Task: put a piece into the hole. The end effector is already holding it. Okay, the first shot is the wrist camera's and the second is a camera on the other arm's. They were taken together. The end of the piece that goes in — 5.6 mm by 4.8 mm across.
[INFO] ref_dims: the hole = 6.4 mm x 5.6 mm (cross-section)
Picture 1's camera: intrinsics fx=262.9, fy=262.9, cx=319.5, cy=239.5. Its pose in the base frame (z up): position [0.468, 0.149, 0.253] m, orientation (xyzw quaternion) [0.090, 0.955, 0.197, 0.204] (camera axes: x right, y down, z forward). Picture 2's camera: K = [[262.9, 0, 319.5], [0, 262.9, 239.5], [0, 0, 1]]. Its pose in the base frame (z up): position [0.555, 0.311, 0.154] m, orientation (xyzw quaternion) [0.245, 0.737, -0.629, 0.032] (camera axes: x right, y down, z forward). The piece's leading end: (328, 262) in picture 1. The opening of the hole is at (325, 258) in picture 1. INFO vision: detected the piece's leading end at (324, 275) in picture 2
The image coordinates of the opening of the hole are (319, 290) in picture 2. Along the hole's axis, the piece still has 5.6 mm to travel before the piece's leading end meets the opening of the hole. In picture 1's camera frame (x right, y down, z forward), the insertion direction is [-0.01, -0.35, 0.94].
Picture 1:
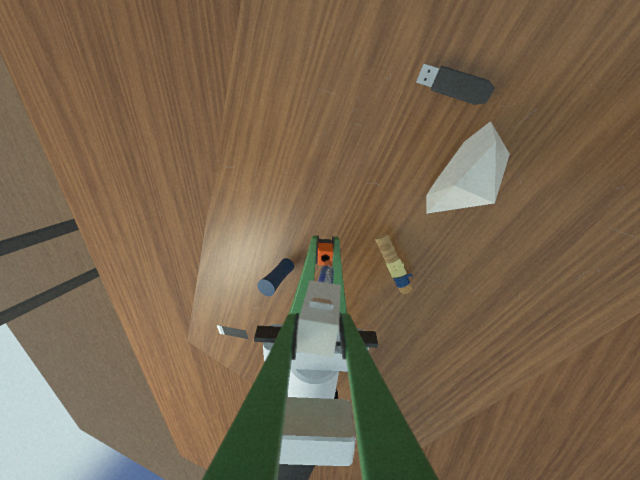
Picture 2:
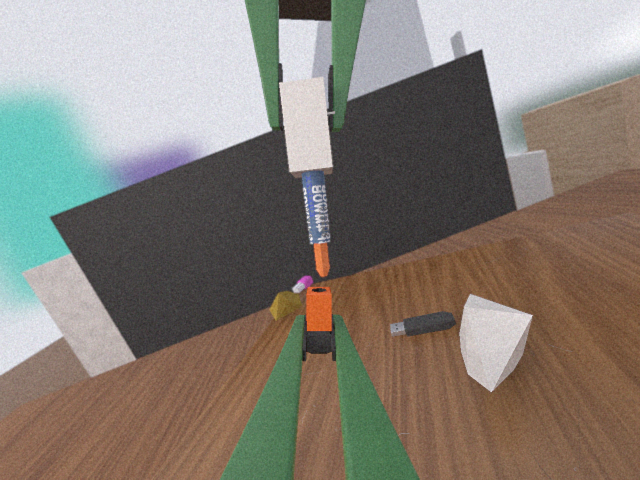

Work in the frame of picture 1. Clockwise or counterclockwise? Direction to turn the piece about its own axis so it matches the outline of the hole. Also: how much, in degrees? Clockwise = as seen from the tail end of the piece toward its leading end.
Unclear from this view: probably between 2° clockwise and 28° counterclockwise. I'd look again from closer, or from another side.
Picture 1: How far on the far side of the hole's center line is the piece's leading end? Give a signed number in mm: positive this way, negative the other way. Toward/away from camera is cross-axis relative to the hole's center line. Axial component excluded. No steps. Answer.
0.2
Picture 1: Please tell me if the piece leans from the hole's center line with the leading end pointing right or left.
right
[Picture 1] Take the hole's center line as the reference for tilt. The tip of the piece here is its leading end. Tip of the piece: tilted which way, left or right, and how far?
6° to the right
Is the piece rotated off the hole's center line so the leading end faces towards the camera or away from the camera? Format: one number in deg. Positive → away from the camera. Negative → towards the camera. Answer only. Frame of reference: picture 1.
1
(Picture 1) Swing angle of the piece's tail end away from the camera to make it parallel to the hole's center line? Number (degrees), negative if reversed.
1
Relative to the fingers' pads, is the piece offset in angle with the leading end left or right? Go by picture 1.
right
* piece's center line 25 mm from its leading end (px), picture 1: (325, 282)
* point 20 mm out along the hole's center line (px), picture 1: (326, 273)
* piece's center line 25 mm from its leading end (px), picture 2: (316, 210)
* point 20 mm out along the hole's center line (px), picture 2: (318, 238)
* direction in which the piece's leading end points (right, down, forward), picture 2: [0.11, 0.99, 0.10]
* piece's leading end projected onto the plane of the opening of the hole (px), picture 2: (324, 290)
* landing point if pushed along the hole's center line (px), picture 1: (328, 258)
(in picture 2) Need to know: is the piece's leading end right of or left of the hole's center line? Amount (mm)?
1.9 mm right
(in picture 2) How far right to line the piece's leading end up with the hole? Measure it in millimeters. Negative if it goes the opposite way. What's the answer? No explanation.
-1.9
